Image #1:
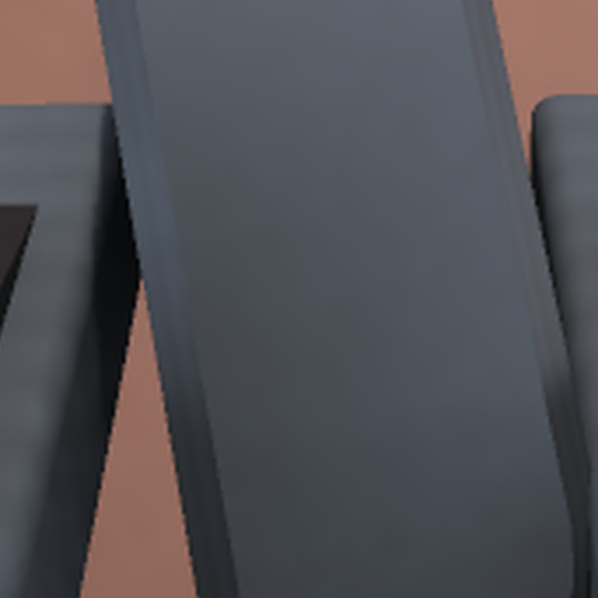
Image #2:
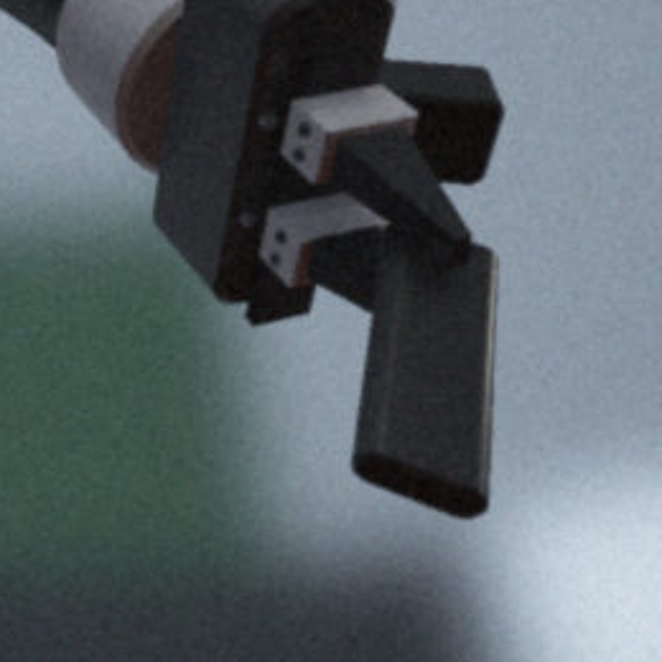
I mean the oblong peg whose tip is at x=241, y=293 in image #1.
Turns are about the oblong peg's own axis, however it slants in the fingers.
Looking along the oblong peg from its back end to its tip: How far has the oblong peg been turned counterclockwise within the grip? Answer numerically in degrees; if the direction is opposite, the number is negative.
10.3
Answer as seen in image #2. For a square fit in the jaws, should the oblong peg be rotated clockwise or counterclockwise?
counterclockwise
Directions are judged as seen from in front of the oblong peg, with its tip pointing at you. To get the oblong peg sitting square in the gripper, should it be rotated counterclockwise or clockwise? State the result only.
counterclockwise
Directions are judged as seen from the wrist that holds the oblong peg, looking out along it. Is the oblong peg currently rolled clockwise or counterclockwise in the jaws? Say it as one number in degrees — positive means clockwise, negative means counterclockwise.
-10.3
